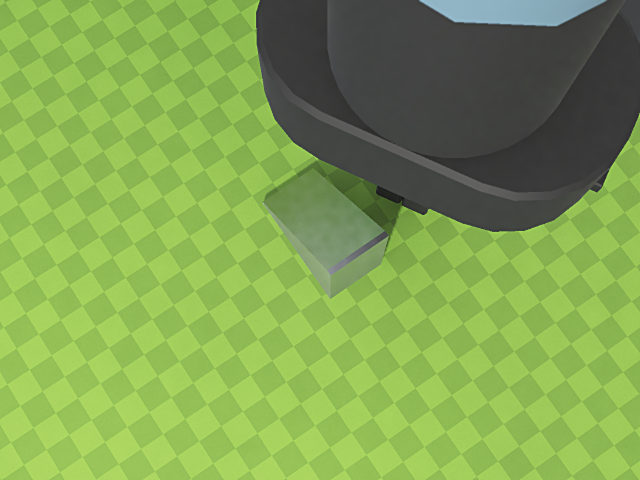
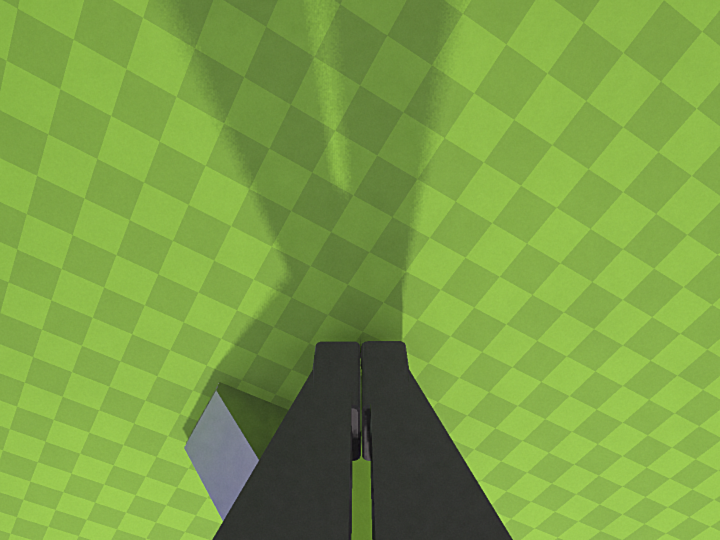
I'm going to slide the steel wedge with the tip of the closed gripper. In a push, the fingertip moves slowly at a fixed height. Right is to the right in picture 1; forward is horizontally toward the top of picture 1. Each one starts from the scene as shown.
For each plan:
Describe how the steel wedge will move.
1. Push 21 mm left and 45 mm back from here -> It slides, and turns clockwise by about 55° (seen from above).
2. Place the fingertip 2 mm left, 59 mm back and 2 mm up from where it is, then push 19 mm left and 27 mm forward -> It slides along with almost no turn.
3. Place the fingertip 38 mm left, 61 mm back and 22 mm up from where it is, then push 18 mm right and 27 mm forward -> It slides, and turns counterclockwise by about 30° (seen from above).
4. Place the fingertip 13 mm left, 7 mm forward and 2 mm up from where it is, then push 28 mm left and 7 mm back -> It slides, and turns counterclockwise by about 35° (seen from above).
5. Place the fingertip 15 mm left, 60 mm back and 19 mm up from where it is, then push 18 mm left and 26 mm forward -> It slides, and turns clockwise by about 50° (seen from above).
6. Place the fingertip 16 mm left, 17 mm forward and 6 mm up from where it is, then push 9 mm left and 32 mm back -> It slides, and turns counterclockwise by about 25° (seen from above).
